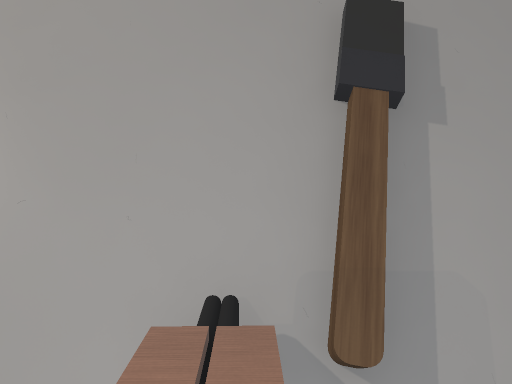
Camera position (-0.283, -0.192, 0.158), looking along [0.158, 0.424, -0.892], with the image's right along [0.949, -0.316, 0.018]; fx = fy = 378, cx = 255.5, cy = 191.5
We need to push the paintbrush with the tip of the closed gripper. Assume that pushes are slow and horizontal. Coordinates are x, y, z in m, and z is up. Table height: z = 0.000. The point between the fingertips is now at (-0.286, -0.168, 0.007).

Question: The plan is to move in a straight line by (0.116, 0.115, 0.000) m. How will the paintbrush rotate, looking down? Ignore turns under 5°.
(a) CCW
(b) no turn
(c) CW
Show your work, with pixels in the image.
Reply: The push goes from (221, 321) to (364, 48).
In the image, it goes mostly up.
The center of mass is at (366, 118).
The push's line passes left of the center of mass.
Pushing up, left of the center of mass, turns it clockwise.
Answer: c

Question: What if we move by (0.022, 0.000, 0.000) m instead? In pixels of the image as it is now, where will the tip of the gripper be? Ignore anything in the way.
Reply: (276, 302)

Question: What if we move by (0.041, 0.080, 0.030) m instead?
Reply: (260, 88)

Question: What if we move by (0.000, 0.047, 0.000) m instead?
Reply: (192, 214)

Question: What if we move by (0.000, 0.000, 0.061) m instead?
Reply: (207, 282)

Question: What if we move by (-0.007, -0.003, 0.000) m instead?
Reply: (205, 336)
